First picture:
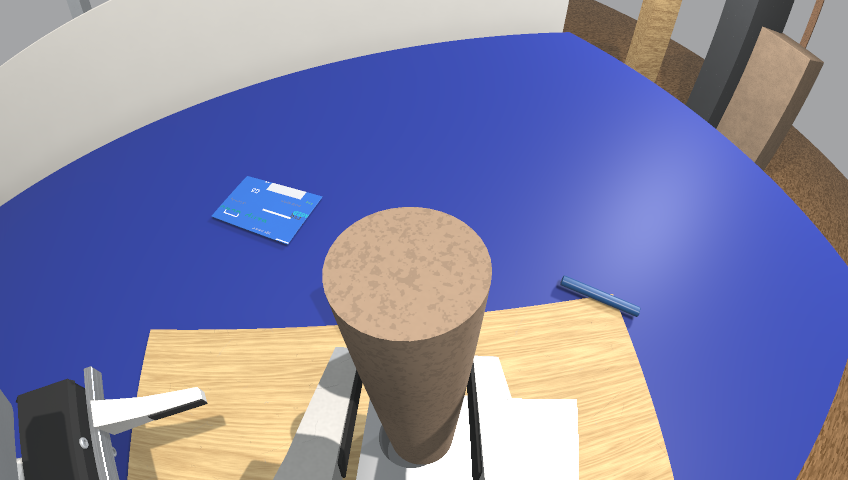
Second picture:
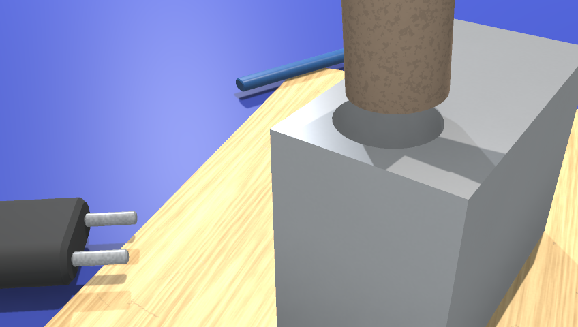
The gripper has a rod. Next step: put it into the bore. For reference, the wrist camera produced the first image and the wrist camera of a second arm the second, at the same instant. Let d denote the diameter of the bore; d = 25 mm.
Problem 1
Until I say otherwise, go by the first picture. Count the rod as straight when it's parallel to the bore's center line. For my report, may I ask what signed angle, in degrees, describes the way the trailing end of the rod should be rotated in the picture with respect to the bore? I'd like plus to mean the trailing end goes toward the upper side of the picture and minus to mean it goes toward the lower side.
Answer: -4°

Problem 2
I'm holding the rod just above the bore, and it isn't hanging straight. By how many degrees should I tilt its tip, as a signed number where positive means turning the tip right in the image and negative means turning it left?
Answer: -2°

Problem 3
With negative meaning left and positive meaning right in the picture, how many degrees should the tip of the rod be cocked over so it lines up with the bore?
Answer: -2°

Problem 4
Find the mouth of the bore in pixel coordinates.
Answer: (411,437)

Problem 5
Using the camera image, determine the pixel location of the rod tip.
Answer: (421,435)

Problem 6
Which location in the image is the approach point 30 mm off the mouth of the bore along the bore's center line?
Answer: (410,423)

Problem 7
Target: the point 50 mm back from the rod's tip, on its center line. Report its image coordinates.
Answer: (417,392)

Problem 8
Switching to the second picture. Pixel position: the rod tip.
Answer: (396,89)

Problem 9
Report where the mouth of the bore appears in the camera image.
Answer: (387,119)

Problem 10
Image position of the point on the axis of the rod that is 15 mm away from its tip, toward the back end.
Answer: (397,25)

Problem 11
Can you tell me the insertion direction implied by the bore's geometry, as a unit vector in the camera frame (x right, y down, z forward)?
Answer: [0.02, 0.83, 0.55]

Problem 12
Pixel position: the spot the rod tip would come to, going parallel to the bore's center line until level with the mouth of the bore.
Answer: (394,112)

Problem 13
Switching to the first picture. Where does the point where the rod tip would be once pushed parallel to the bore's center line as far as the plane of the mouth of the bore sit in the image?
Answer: (421,437)
